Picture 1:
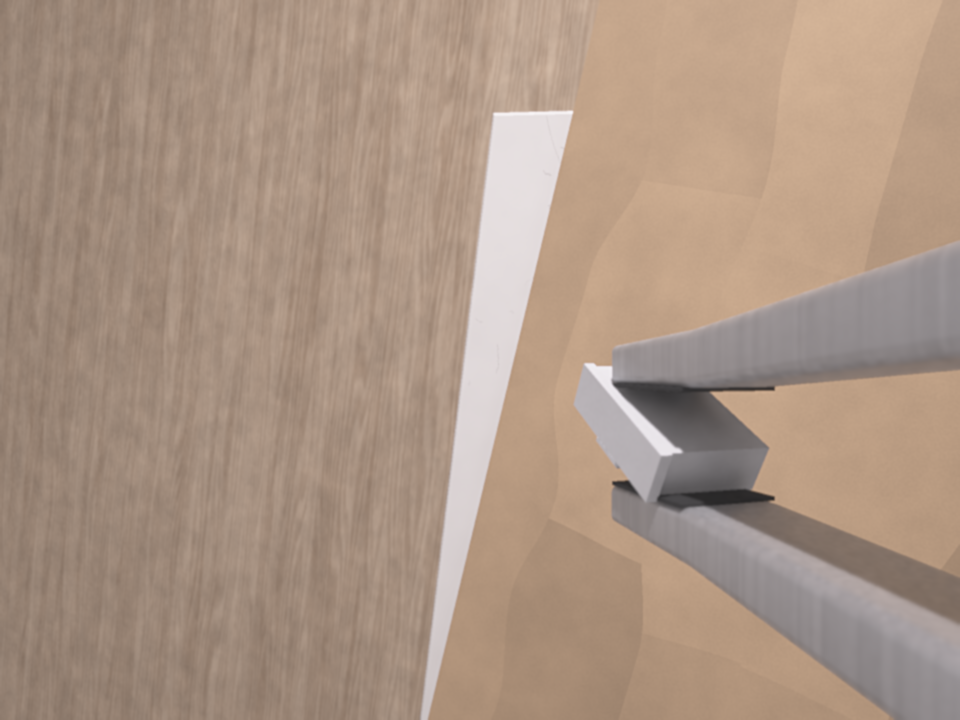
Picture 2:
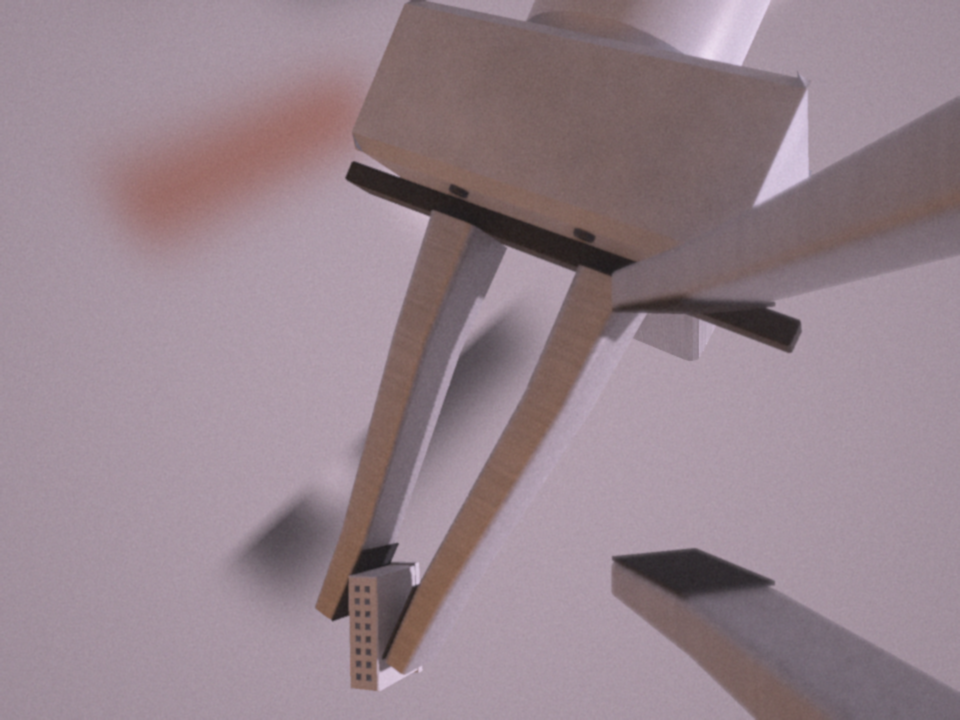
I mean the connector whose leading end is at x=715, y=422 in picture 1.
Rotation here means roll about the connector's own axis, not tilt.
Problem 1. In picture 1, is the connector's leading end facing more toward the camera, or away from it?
Away
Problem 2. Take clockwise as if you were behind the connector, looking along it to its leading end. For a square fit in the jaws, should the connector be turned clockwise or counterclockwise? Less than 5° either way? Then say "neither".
Counterclockwise
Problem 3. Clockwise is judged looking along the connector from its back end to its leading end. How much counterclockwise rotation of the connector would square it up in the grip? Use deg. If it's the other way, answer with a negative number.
29
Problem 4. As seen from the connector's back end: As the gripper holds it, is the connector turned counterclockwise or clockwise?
Clockwise
